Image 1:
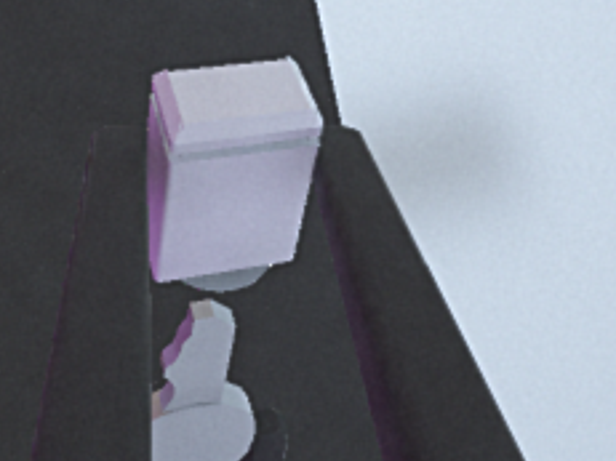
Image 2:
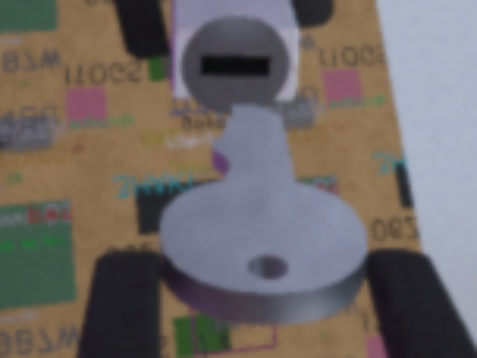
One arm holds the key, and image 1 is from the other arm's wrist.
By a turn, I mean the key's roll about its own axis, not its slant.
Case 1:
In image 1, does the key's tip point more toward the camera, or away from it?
toward
